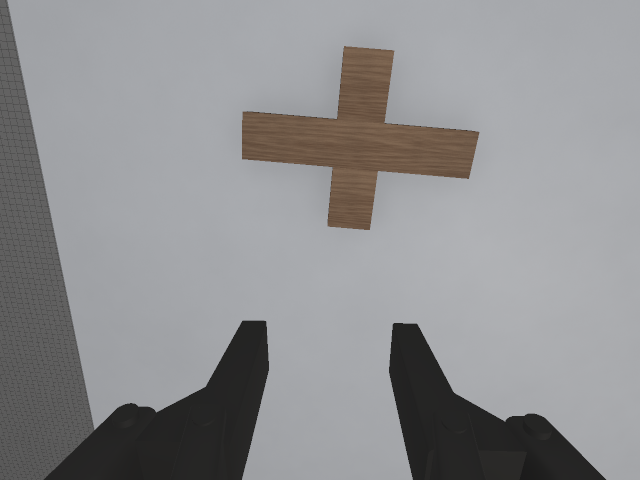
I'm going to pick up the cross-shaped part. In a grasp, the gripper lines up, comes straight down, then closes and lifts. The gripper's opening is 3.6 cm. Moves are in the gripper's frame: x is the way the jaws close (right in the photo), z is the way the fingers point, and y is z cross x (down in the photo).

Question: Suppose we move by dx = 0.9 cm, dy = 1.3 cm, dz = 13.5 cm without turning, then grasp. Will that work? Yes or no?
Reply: No

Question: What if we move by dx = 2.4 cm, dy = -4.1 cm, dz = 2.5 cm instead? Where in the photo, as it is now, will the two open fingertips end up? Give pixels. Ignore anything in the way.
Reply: [348, 192] and [462, 193]

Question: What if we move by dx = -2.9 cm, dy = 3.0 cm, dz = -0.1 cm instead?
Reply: [182, 424] and [293, 427]

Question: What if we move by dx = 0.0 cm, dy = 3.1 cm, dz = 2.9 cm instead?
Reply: [283, 366] and [374, 368]

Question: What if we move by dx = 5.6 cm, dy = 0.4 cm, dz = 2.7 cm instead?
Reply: [434, 311] and [534, 313]
